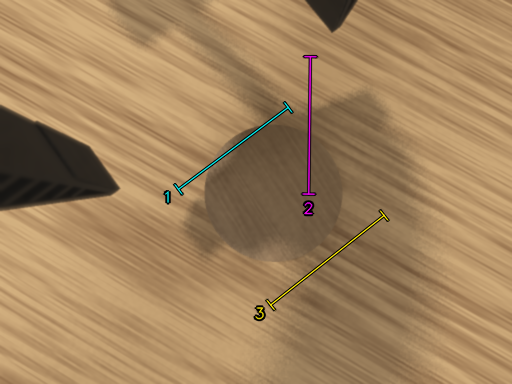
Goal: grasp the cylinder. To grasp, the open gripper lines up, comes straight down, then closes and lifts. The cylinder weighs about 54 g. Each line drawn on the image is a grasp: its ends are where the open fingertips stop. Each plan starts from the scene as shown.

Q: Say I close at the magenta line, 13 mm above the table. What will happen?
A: A finger hits the cylinder on the way in.

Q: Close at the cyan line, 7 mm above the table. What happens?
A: It slips out as the fingers close.

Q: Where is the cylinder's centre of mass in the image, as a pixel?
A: (272, 194)
